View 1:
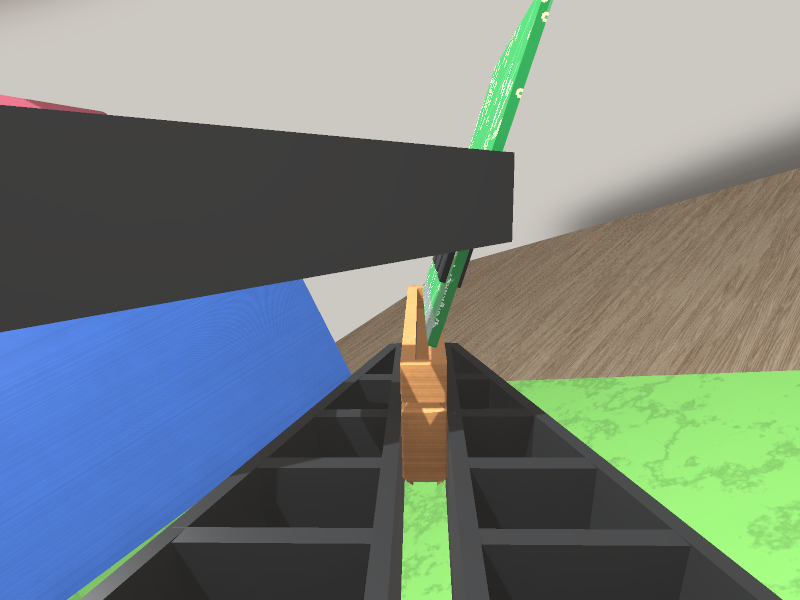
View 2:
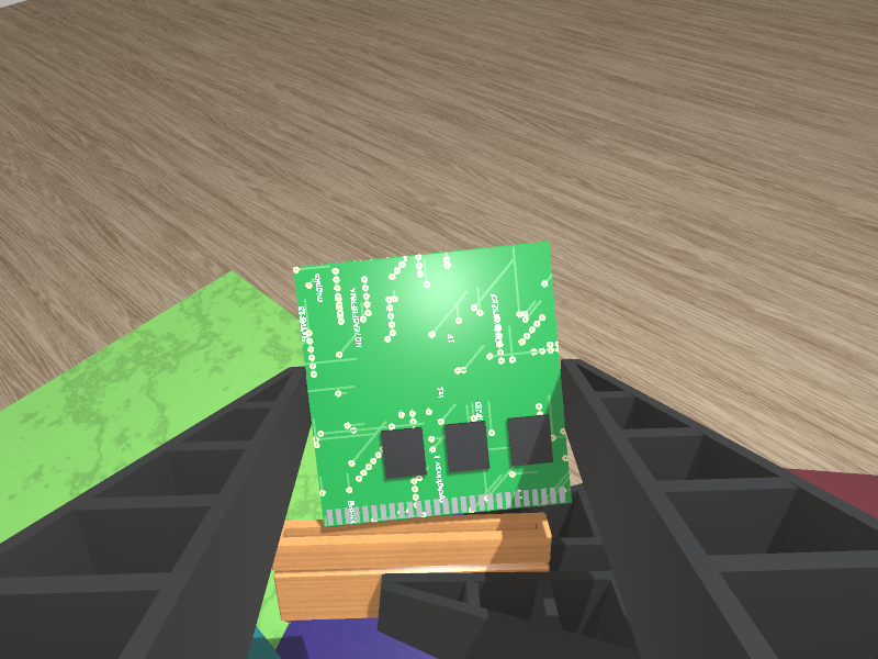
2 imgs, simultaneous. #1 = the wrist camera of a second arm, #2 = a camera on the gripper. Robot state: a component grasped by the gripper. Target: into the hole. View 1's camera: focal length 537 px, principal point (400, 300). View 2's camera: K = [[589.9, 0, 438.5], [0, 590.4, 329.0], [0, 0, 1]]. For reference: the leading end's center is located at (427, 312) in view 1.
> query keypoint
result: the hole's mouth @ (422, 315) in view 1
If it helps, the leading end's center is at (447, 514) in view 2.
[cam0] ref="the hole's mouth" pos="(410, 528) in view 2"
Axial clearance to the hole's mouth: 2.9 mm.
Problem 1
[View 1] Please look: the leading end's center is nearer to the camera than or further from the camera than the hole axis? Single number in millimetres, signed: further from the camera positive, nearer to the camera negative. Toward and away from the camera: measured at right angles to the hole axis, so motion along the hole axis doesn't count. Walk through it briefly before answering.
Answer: View 1: leading end at (427, 312), hole at (422, 315)
View 2: leading end at (447, 514), hole at (410, 528)
Let g be the gap along the axis, d the offset away from view 1's camera, and s the offset to the right in view 1
s ≈ 1.0 mm
In view 1 it looks 0.5 mm out along the axis: 0.96 g + 0.27 d = 0.5
In view 2 it looks 8.5 mm across the axis (right is positive): -1.0 d + 0.07 s = 8.5
Solving: g = 2.9 mm, d = -8.4 mm
=> -8.4
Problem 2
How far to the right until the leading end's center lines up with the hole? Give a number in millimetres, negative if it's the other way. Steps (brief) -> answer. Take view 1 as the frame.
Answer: Leading end at (427, 312), hole at (422, 315)
Gap along the axis ≈ 2.9 mm
Pushed straight in, it lands at (427, 326)
Its miss has a component of 4.8 px to the right
Scale that way ≈ 4.54 px/mm
Offset = 4.8 / 4.54 = 1.1 mm
=> -1.1
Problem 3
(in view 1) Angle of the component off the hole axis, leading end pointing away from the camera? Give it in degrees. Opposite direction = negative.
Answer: -5
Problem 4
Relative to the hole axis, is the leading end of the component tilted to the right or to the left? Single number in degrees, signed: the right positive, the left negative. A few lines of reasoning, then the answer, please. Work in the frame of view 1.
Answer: Leading end at (427, 312)
50 mm back along its center line: (506, 73)
If it were straight, that would be at (425, 57)
The difference has a component of 82.8 px to the right
At about 5.23 px/mm, that's 82.8 / 5.23 = 15.8 mm
Its back end leans asin(15.8 / 50) = 18° that way, so its leading end points to the left
=> -18
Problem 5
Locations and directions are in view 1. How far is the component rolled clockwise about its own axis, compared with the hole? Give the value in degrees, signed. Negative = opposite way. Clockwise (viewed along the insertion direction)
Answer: 0
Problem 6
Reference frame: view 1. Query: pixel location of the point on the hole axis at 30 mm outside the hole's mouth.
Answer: (421, 180)
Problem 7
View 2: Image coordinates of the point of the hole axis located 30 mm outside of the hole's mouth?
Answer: (404, 412)
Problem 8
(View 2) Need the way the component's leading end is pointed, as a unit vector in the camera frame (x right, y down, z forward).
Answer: [0.10, 0.99, 0.07]
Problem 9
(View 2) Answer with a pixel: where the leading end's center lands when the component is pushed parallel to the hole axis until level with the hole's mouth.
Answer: (447, 524)
